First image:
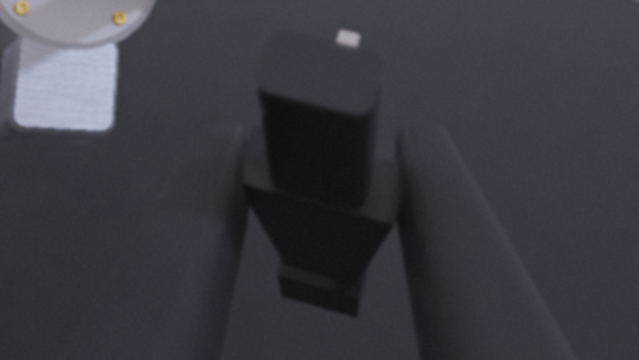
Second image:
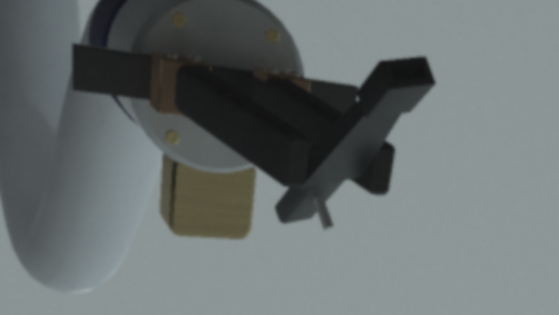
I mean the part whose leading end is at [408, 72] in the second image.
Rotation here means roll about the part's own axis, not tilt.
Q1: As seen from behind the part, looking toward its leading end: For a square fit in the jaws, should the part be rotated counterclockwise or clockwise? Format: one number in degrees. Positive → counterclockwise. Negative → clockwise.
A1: 15.0
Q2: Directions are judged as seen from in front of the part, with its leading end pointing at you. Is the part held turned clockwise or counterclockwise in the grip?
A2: counterclockwise
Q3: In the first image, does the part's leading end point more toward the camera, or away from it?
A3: away
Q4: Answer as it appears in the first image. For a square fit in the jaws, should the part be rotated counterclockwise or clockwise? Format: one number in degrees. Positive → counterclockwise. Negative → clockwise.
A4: 15.0
